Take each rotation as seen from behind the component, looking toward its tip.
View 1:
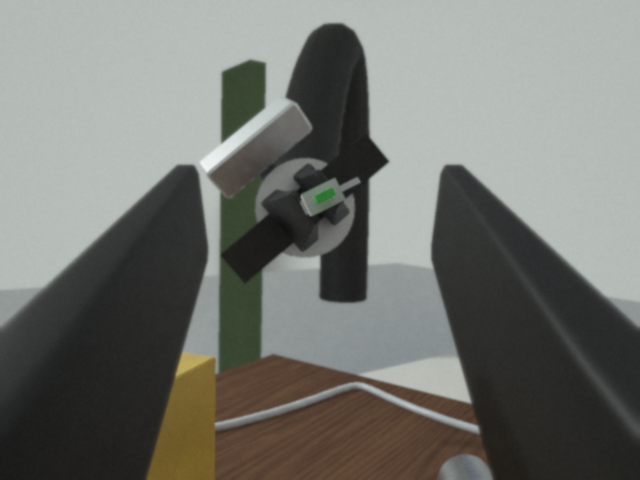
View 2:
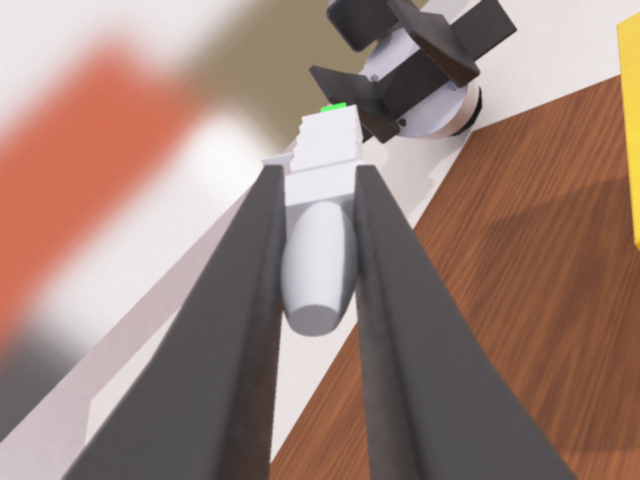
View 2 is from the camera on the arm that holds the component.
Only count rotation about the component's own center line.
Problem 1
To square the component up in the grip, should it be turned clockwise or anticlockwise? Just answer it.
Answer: clockwise
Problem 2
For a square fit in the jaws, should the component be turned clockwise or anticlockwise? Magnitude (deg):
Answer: 13.8° clockwise
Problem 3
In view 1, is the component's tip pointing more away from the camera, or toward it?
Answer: toward
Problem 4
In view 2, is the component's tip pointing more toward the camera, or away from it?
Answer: away
